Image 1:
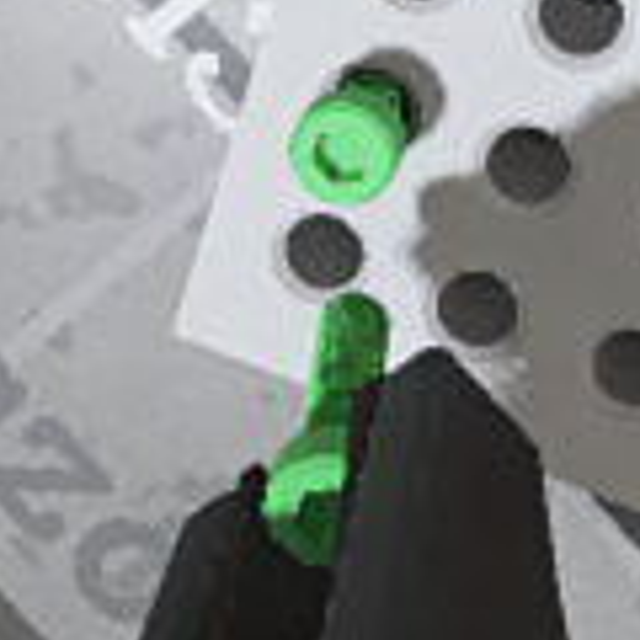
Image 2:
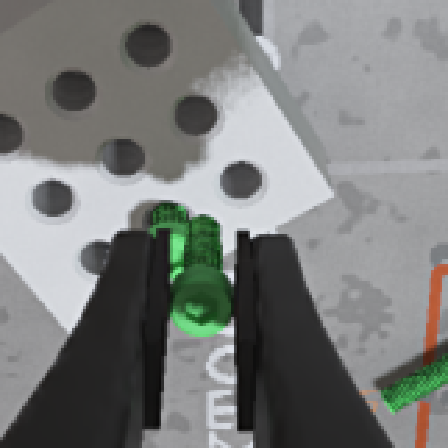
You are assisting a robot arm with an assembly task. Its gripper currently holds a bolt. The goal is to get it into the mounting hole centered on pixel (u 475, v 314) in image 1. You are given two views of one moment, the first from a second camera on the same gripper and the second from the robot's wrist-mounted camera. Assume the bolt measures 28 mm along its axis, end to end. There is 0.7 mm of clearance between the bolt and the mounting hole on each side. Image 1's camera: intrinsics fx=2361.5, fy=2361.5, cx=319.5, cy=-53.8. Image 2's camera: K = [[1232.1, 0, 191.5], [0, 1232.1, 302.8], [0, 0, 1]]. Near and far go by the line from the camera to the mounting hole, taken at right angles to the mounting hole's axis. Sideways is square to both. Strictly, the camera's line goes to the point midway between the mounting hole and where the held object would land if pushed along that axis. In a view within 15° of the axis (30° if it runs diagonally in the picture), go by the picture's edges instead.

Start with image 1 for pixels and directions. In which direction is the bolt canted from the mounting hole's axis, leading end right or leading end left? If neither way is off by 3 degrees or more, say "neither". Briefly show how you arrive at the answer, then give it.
Leading end at x=355, y=321
20 mm back along its center line: x=337, y=453
If it were straight, that would be at x=300, y=430
The difference has a component of 43.1 px right
At about 13.62 px/mm, that's 43.1 / 13.62 = 3.2 mm
Its back end leans asin(3.2 / 20) = 9° that way, so its leading end points left
So: left

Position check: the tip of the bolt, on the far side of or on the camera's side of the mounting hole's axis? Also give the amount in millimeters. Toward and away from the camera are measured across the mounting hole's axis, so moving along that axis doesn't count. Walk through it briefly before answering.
Image 1: leading end at x=355, y=321, mounting hole at x=475, y=314
Image 2: leading end at x=203, y=230, mounting hole at x=196, y=118
Let g be the gap along the axis, d the offset away from image 1's camera, and s the offset to the right in image 1
s ≈ -9.1 mm
In image 1 it looks 4.1 mm out along the axis: 0.43 g + 0.9 d + 0.05 s = 4.1
In image 2 it looks 17.7 mm out along the axis: 0.44 g - 0.36 d - 0.82 s = 17.7
Solving: g = 19.7 mm, d = -4.4 mm
So: camera's side, 4.4 mm

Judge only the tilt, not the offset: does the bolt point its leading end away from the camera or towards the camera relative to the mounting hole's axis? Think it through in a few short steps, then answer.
Leading end at x=355, y=321
20 mm back along its center line: x=337, y=453
If it were straight, that would be at x=300, y=430
The difference has a component of 6.9 px away from the camera
At about 12.04 px/mm, that's 6.9 / 12.04 = 0.6 mm
Its back end leans asin(0.6 / 20) = 2° that way, so its leading end points towards the camera
So: towards
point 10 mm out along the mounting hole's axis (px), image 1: x=457, y=360
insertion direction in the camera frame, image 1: [0.21, -0.25, 0.94]
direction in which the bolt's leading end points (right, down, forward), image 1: [0.08, -0.34, 0.94]
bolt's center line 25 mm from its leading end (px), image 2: x=201, y=298
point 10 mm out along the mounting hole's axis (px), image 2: x=198, y=146
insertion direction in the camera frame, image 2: [-0.03, -0.56, 0.82]
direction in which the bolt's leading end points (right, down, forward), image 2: [0.02, -0.43, 0.90]
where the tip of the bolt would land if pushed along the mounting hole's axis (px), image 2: x=199, y=171
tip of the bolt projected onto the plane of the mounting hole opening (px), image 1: x=399, y=232

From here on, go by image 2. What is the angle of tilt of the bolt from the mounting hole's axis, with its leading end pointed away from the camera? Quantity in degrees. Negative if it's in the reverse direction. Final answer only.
9
